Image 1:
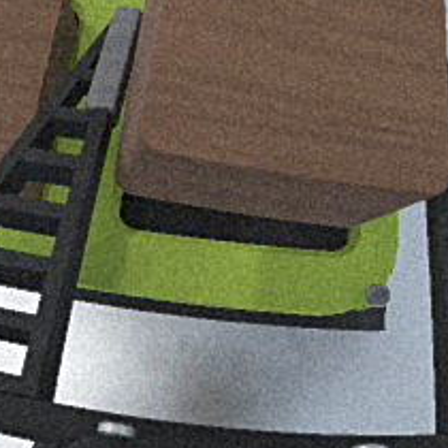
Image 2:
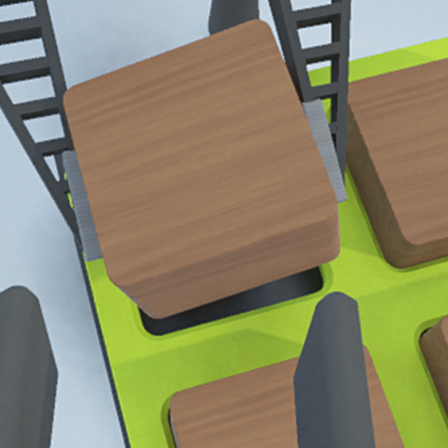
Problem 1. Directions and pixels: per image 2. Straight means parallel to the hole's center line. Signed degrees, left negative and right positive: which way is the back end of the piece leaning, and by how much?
-11°
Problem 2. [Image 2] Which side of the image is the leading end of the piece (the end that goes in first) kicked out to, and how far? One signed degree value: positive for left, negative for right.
-11°
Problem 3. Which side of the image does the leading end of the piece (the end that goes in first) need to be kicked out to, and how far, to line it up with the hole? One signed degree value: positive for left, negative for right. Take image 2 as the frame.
11°
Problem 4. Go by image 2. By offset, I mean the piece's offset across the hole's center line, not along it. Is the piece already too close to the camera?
Yes
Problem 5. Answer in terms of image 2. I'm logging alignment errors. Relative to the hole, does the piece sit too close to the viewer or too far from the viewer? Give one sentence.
It sits too close to the viewer.
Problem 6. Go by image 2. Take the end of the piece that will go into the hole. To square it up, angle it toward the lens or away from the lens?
Toward the lens
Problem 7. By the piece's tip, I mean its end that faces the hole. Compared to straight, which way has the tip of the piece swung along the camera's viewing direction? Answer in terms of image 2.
Away from the camera
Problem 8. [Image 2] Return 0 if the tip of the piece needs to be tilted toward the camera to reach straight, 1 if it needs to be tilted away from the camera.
0
